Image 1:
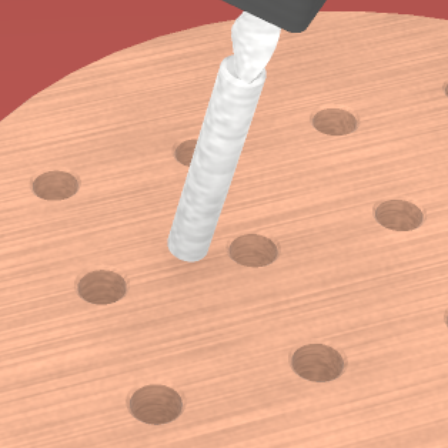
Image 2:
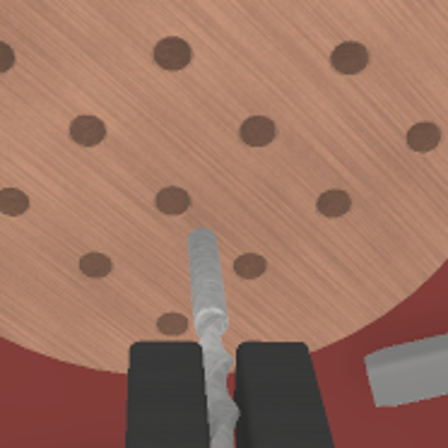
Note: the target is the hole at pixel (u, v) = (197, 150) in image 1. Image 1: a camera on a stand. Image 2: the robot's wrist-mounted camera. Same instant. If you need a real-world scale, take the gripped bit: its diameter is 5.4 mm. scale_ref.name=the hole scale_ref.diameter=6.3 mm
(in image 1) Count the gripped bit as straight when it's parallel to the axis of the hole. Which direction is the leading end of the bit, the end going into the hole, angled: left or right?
left

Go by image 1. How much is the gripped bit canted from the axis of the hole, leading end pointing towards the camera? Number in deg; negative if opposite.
-6

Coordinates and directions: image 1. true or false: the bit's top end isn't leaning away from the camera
true

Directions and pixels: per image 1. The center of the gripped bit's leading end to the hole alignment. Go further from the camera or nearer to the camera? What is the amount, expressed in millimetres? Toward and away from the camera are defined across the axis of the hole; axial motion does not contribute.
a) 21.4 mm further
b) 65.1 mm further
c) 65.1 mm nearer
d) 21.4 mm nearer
a

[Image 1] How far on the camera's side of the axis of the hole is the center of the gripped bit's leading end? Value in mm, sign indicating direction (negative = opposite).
21.4
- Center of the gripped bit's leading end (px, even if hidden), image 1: (187, 247)
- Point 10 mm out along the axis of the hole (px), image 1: (199, 94)
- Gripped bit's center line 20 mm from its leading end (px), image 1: (220, 143)
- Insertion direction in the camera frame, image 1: [0.04, 0.74, 0.67]
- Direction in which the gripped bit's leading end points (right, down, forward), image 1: [-0.14, 0.65, 0.75]
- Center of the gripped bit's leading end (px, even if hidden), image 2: (202, 239)
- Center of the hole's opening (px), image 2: (95, 267)
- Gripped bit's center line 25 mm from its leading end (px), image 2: (208, 301)
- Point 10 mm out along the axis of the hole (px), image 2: (91, 300)
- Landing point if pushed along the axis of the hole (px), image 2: (201, 234)
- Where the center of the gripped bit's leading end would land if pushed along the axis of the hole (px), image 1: (186, 257)

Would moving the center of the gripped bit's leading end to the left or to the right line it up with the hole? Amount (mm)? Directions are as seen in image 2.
19.6 mm left

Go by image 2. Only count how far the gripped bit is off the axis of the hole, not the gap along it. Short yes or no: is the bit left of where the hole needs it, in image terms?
No
